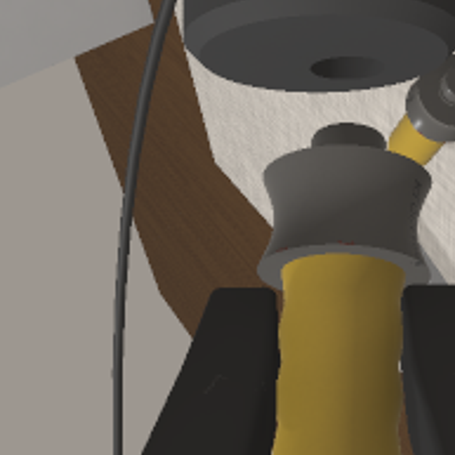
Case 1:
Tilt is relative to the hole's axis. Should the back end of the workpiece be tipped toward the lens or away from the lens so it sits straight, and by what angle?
Away from the lens, 13°
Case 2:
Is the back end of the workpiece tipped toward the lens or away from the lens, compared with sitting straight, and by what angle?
Toward the lens, 13°
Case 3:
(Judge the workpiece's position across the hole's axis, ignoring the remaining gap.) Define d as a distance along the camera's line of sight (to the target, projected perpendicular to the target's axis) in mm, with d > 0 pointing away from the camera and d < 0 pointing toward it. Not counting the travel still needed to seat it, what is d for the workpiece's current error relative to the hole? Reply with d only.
-3.1
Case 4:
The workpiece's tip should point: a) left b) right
a
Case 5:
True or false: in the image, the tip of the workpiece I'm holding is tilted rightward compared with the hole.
True
